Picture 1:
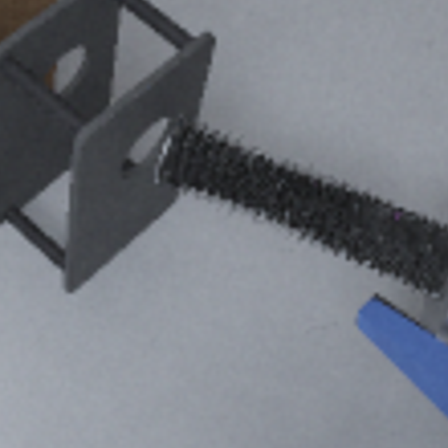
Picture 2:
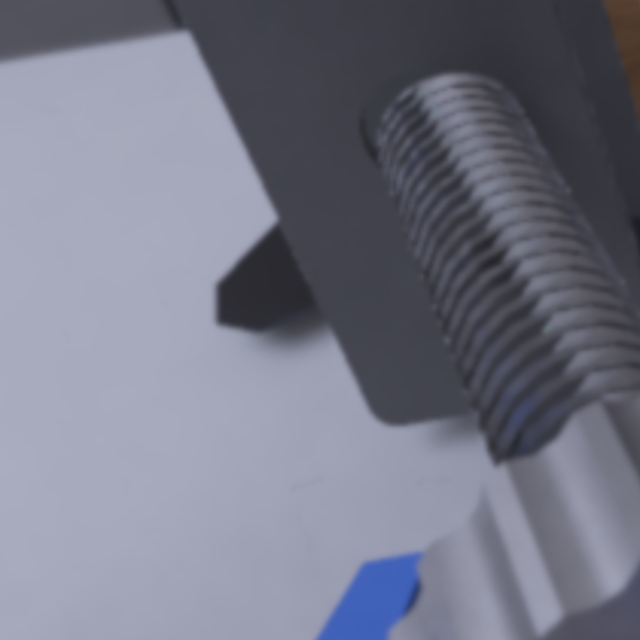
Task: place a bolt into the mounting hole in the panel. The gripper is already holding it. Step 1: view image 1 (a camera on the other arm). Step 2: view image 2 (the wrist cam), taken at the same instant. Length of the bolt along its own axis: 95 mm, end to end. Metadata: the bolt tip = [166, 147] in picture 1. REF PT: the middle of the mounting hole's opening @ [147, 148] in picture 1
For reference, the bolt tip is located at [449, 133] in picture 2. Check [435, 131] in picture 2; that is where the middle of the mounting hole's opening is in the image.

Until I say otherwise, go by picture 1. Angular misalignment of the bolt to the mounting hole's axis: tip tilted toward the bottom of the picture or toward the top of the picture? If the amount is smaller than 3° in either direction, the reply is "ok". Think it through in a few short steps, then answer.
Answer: Tip at [166, 147]
50 mm back along its center line: [345, 221]
If it were straight, that would be at [312, 273]
The difference has a component of 62.6 px toward the top of the picture
At about 3.94 px/mm, that's 62.6 / 3.94 = 15.9 mm
Its tail end leans asin(15.9 / 50) = 19° that way, so its tip points toward the bottom of the picture
Final answer: down
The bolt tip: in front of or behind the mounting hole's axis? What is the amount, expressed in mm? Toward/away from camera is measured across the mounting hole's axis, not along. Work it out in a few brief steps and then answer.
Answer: Picture 1: tip at [166, 147], mounting hole at [147, 148]
Picture 2: tip at [449, 133], mounting hole at [435, 131]
Let g be the gap along the axis, d the offset away from picture 1's camera, and s the offset downward in picture 1
s ≈ -3.3 mm
In picture 1 it looks 3.4 mm out along the axis: 0.95 g + 0.31 d = 3.4
In picture 2 it looks 1.8 mm across the axis (right is positive): 0.85 d - 0.53 s = 1.8
Solving: g = 3.6 mm, d = 0.1 mm
Final answer: 0.1 mm behind
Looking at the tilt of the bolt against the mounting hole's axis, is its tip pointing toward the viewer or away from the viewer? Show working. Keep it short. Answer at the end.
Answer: If it were straight, the bolt would be seen about 73° from end-on
It's seen about 85° from end-on
Its tail end leans 85 - 73 = 12° away from the viewer, so its tip points toward the viewer
Final answer: toward
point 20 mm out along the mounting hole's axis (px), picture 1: [204, 197]
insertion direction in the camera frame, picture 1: [-0.71, -0.66, 0.23]
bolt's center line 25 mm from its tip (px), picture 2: [498, 236]
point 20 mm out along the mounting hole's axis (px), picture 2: [411, 225]
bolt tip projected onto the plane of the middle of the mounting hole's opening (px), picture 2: [453, 118]
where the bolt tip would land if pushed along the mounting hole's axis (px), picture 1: [156, 138]
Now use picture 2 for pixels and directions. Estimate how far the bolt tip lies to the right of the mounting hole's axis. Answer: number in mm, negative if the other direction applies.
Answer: 1.8
